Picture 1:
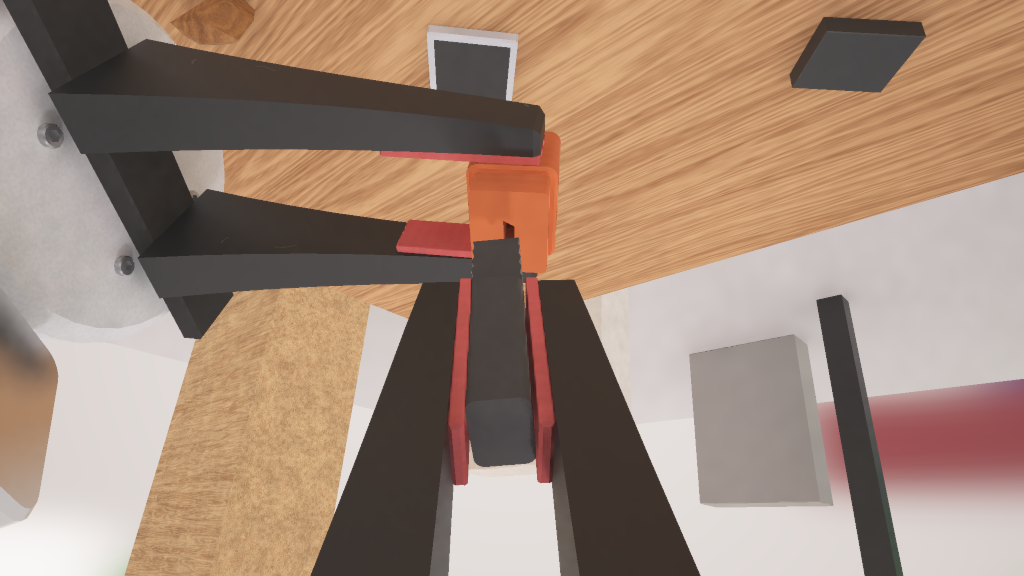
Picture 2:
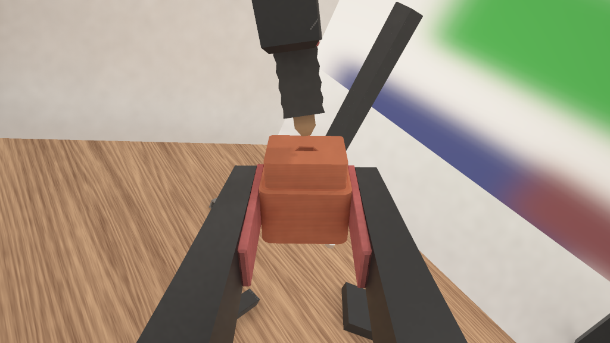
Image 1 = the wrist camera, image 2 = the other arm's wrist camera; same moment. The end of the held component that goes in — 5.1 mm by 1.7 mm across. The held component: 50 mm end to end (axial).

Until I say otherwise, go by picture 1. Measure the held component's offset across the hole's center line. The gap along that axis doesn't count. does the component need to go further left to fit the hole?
no
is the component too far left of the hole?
yes
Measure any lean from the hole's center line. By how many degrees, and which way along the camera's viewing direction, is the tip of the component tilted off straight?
9° away from the camera
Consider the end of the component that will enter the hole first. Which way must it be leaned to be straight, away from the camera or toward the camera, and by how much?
Toward the camera, 9°
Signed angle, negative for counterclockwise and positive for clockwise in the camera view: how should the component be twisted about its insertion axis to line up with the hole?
5°
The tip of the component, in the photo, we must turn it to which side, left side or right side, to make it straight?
right
